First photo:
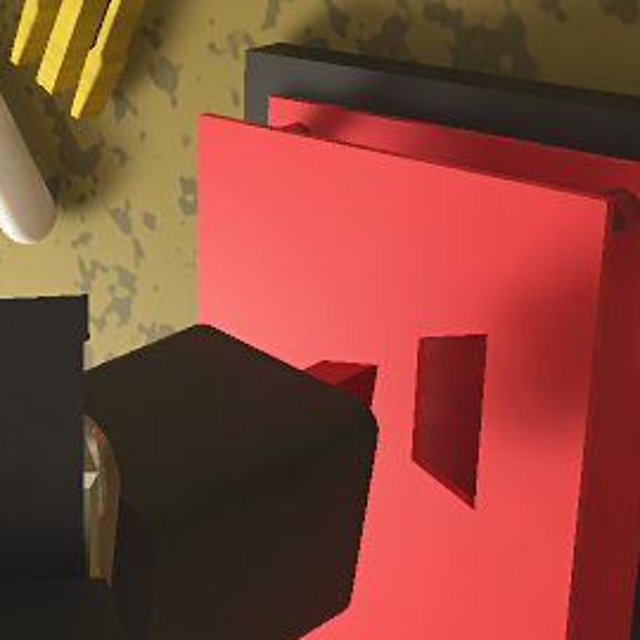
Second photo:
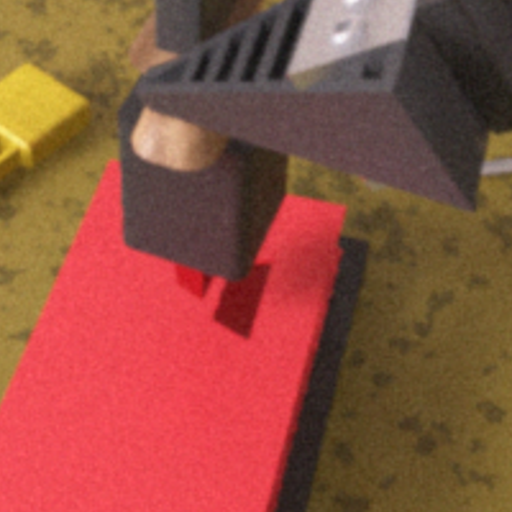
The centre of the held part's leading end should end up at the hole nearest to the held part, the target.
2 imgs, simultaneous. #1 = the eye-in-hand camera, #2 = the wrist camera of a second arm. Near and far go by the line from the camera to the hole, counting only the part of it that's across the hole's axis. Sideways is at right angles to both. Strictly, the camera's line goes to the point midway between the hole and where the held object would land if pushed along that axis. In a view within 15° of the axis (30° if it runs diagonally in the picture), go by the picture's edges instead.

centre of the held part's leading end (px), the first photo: (343, 425)
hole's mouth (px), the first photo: (447, 411)
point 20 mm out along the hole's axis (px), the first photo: (347, 463)
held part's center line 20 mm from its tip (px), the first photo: (237, 478)
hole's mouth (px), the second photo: (241, 294)
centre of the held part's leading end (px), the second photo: (204, 262)
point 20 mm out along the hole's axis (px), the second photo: (243, 233)
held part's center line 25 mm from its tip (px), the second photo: (205, 181)
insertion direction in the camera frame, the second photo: [0.06, 0.71, 0.70]
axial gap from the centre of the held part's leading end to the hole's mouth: 10 mm
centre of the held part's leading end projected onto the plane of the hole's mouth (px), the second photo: (204, 291)
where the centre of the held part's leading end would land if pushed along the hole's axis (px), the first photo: (390, 401)
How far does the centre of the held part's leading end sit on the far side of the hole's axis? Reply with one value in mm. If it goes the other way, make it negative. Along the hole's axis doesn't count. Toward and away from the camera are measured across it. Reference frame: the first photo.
7
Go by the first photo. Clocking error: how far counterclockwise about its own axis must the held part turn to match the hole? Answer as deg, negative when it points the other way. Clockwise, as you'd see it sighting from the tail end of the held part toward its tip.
6
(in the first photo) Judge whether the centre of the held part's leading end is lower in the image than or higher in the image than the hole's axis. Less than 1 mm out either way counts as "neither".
higher
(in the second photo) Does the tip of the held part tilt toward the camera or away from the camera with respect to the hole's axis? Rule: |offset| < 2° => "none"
none
